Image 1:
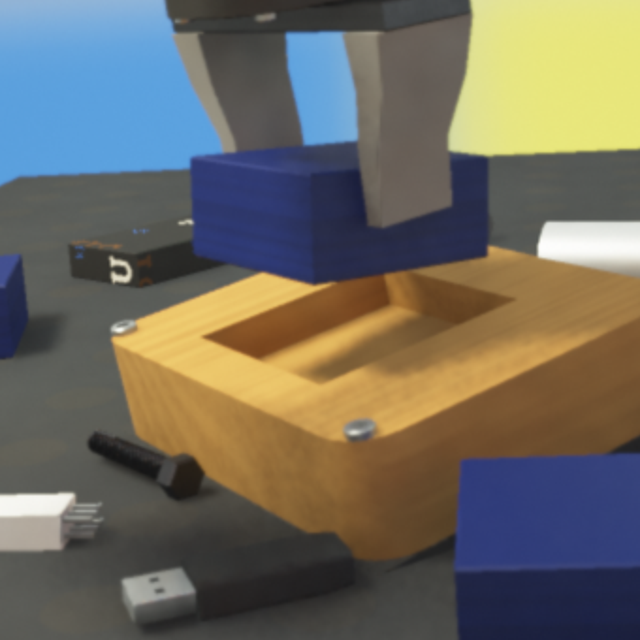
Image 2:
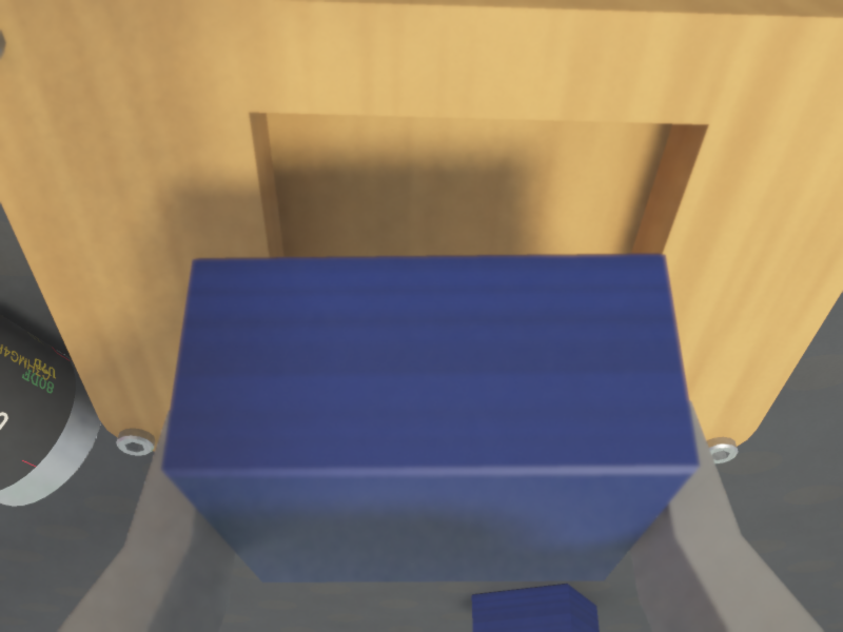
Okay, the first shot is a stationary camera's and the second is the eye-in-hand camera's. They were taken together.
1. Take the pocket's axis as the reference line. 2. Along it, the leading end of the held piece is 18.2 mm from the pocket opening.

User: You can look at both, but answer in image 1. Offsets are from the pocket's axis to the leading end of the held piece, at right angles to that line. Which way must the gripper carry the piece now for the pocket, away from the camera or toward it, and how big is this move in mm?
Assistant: Away from the camera, 7 mm.
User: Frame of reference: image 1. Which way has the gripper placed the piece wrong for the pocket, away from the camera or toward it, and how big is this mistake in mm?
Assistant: Toward the camera, 7 mm.
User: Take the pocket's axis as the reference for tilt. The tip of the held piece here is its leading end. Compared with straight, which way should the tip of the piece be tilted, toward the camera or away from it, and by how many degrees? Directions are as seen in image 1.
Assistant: Away from the camera, 6°
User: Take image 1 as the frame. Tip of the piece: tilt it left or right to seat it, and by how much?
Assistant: Right by 10°
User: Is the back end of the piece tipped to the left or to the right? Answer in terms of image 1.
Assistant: right
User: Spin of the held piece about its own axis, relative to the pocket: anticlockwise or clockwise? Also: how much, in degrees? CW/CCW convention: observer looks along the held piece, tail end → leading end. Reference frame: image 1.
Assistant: anticlockwise, 3 deg
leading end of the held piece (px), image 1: (339, 256)
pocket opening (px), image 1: (354, 318)
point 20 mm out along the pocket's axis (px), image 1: (339, 241)
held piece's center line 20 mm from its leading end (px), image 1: (337, 173)
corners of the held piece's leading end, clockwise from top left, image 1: (196, 256), (359, 233), (485, 257), (314, 286)
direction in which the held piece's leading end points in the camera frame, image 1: [0.02, 0.99, 0.16]
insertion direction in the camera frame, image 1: [0.19, 0.94, 0.27]
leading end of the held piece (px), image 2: (430, 355)
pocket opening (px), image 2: (463, 275)
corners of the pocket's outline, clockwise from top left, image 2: (248, 112), (709, 124), (613, 389), (287, 384)
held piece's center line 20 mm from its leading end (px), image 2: (431, 504)
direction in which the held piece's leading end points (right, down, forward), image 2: [0.00, -0.88, 0.48]
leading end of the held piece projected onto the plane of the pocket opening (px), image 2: (428, 256)
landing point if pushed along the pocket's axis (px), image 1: (353, 327)
